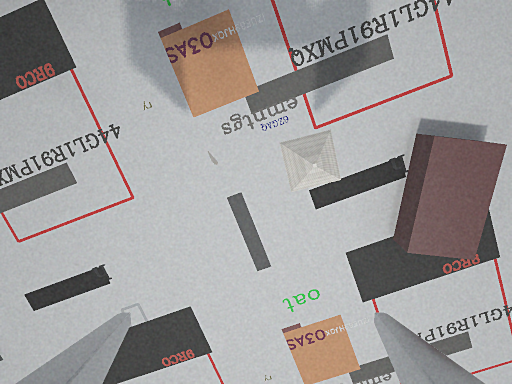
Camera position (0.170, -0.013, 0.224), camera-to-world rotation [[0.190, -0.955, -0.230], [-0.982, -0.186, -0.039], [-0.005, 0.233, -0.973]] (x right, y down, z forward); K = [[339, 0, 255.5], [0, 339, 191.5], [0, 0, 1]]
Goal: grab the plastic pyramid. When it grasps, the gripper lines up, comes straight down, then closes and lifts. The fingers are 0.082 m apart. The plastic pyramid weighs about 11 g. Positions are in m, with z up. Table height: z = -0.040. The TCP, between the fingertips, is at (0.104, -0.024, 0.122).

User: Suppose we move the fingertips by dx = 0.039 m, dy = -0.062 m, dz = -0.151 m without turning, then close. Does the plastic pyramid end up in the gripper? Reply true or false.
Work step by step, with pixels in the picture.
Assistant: Open fingertips: (291, 166) and (400, 166)
Their height above the table: 0.011 m
Way in: clear.
The fingers overlap it by 0.009 m from their tips.
They meet a corner or a slope.
That's too steep for friction to hold.
Answer: false

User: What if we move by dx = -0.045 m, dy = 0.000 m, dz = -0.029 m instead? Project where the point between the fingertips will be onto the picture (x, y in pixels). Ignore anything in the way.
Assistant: (234, 366)

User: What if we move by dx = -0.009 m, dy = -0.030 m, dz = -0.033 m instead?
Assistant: (316, 303)

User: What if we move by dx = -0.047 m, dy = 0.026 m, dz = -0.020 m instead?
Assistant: (171, 376)
